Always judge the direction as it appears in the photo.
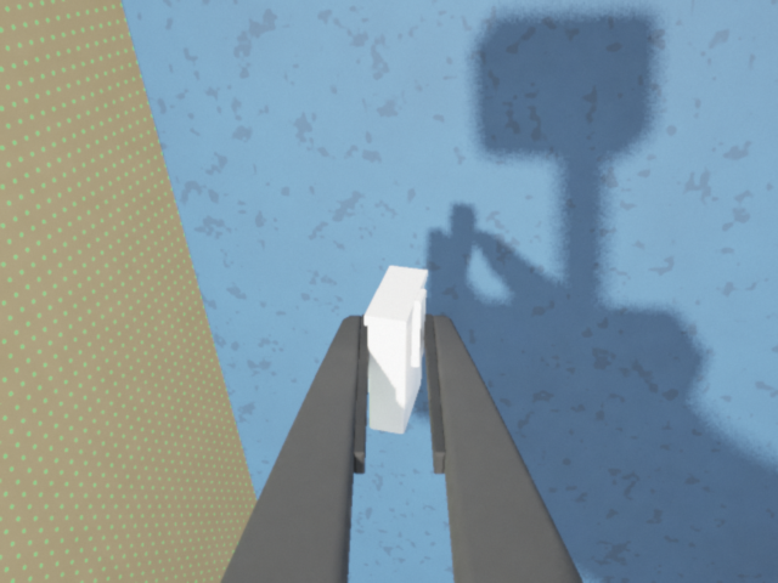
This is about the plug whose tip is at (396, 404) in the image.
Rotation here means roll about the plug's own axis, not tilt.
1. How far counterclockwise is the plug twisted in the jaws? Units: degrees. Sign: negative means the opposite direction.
-14

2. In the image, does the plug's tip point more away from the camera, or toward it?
away

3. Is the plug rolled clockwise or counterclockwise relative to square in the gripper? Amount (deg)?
clockwise, 14°
